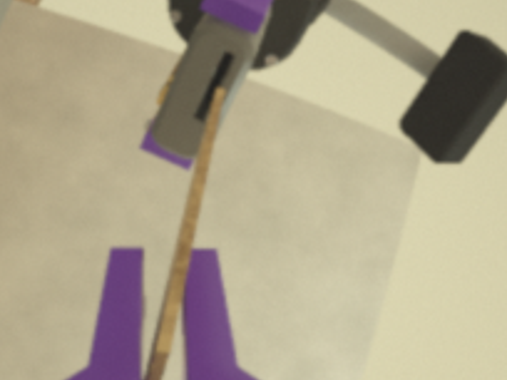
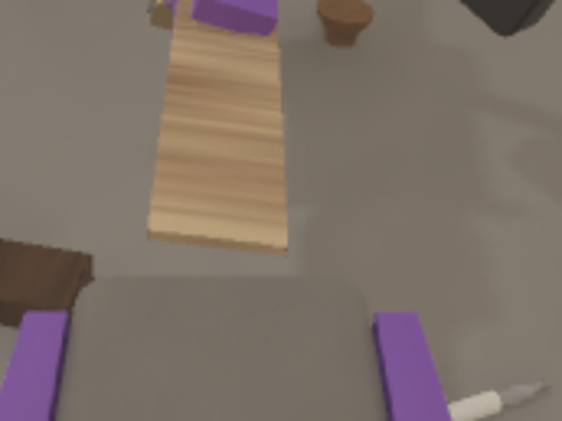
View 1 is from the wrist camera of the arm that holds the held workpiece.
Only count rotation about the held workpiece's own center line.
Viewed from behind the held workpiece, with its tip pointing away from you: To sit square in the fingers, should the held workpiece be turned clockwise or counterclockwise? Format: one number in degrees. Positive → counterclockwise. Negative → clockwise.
12.0
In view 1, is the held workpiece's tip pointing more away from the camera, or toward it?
Away
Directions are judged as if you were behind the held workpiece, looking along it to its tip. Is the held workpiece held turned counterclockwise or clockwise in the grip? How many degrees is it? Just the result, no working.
12.0 degrees clockwise
